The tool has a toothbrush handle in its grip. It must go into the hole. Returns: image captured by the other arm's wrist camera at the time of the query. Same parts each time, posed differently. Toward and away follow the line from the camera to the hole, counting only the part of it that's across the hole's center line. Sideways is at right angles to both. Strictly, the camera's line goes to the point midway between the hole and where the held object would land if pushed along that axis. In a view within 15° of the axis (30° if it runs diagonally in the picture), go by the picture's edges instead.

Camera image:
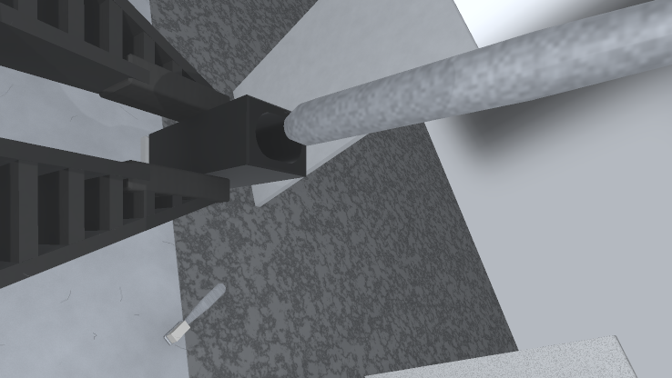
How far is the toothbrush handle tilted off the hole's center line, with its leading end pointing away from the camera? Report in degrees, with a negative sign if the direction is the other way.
0

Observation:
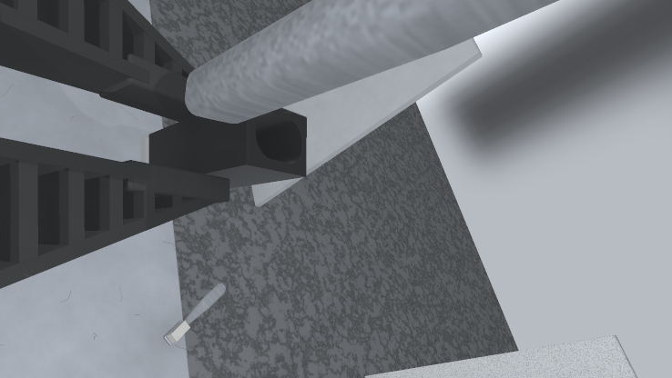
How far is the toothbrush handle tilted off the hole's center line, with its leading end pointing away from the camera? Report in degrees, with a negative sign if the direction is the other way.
0

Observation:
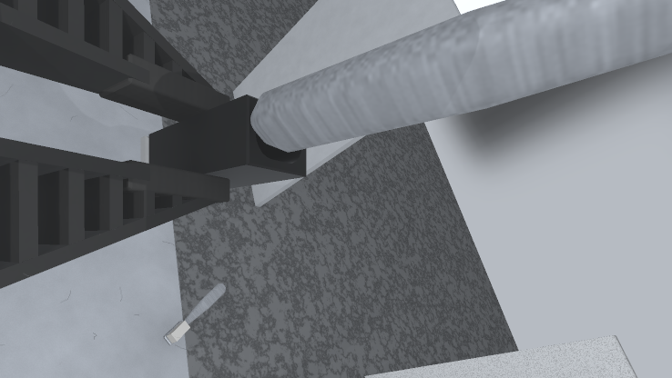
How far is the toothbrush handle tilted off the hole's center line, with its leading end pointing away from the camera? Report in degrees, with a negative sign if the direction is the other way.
0

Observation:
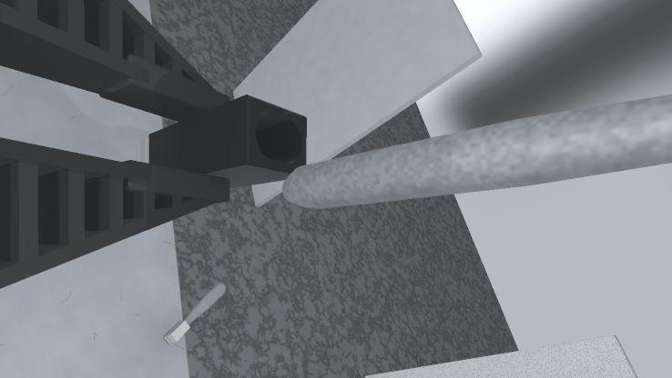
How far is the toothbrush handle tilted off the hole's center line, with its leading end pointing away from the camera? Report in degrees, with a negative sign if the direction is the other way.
-1

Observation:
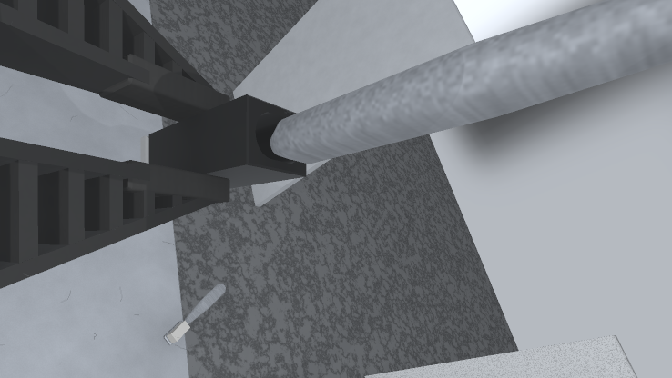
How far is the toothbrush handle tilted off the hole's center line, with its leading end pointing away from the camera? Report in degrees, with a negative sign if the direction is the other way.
3
